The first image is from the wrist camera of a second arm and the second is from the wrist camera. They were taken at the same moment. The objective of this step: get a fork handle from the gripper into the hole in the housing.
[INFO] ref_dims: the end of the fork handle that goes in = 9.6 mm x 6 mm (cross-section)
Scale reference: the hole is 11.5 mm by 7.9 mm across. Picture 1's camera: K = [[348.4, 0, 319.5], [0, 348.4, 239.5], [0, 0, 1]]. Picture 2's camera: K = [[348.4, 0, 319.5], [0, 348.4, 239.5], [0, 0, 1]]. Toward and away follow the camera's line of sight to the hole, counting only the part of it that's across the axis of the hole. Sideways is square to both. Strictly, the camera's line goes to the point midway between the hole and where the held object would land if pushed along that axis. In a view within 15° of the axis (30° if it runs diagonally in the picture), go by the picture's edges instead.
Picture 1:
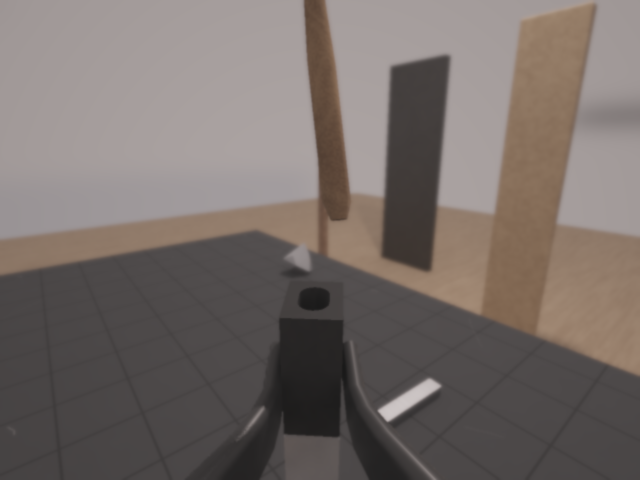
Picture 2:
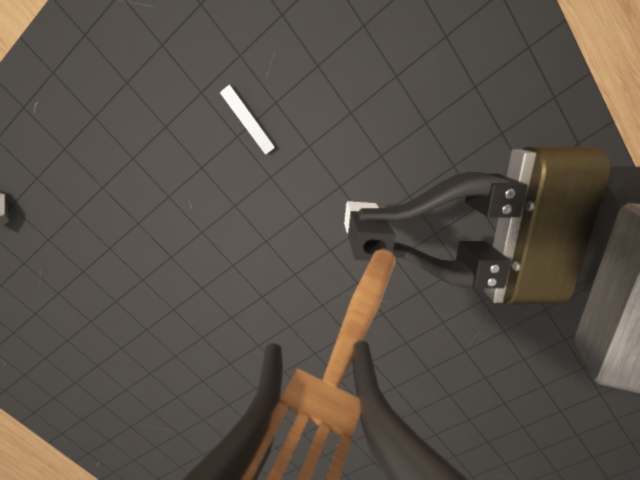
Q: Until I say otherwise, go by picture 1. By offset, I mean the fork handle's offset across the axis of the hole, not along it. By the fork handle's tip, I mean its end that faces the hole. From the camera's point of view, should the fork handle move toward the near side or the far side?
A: Toward the far side.
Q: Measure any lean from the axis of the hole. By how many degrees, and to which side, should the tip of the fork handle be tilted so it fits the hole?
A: 7.0° to the left
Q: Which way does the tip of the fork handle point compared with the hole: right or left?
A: Right
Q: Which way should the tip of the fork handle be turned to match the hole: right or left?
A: Left
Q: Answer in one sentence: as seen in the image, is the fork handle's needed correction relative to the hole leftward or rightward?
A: Its needed correction is leftward.
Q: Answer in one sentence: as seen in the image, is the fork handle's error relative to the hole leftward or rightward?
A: Its error is rightward.
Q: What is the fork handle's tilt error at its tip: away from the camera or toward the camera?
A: The tip is off by 22.3° toward the camera.
